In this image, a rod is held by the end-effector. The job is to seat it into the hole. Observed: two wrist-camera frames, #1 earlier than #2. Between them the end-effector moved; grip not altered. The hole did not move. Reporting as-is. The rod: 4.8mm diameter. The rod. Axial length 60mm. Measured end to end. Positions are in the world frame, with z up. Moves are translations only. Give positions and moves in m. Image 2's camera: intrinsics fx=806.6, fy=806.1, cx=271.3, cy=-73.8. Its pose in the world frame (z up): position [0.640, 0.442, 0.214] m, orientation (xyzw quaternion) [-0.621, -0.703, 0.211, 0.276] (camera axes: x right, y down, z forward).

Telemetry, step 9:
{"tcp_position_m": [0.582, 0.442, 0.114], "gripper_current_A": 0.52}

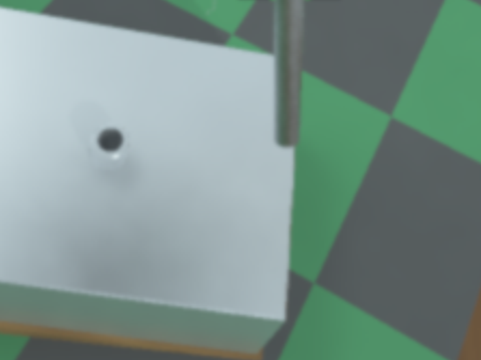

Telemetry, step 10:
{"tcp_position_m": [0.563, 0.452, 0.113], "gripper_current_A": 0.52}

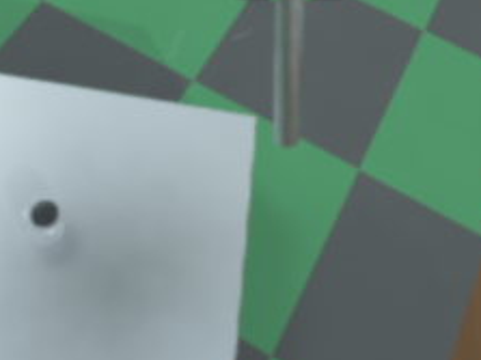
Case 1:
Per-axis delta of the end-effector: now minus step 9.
[-0.019, 0.010, -0.001]
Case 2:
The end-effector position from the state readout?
[0.563, 0.452, 0.113]
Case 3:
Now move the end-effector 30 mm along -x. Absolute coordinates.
[0.533, 0.452, 0.113]
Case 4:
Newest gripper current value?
0.52 A
